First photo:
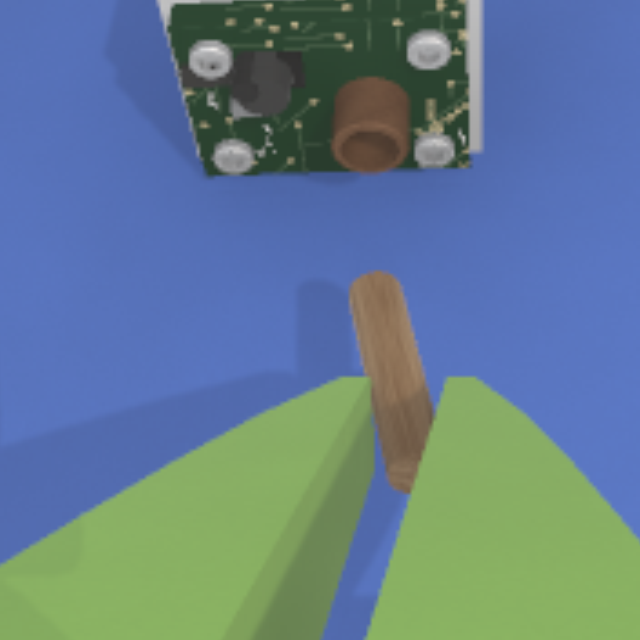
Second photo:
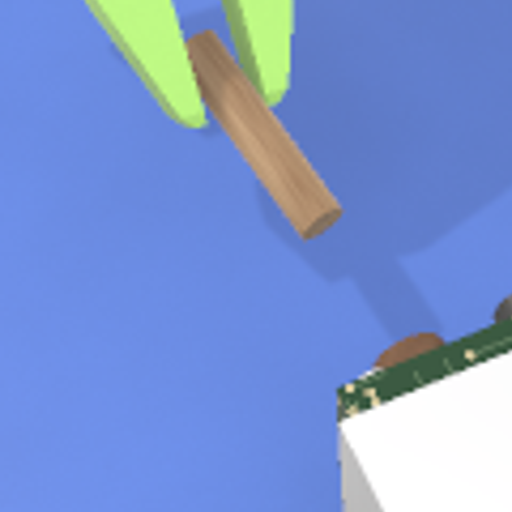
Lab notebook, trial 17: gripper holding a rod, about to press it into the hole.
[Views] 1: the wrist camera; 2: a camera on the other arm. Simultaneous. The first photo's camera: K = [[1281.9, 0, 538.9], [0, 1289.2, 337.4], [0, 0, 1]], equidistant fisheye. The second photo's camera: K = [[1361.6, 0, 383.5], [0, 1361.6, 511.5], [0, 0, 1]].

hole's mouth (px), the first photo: x=369, y=150
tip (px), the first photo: x=375, y=292
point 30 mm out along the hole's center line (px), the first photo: x=363, y=326
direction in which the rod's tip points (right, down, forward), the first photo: [-0.24, -0.65, 0.72]
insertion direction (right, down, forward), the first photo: [-0.05, -0.84, 0.54]
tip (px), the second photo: x=322, y=224
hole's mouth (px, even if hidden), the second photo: x=406, y=357
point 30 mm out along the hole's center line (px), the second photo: x=317, y=195
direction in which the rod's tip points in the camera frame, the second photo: [0.58, 0.81, -0.09]
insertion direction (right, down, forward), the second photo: [0.43, 0.83, -0.37]
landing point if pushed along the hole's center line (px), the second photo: x=397, y=360
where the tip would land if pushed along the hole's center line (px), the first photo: x=379, y=149
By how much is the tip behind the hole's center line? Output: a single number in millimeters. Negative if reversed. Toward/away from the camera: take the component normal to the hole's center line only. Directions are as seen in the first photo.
0
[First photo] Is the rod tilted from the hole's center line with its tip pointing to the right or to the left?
left
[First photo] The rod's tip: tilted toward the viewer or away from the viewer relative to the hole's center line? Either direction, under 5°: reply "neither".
away
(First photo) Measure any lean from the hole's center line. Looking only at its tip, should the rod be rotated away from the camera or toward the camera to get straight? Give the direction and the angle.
Toward the camera, 16.0°
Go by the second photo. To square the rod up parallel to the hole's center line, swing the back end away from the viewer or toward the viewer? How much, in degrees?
17.3° away
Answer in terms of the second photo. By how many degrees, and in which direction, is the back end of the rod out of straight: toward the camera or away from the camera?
17.3°, toward the camera
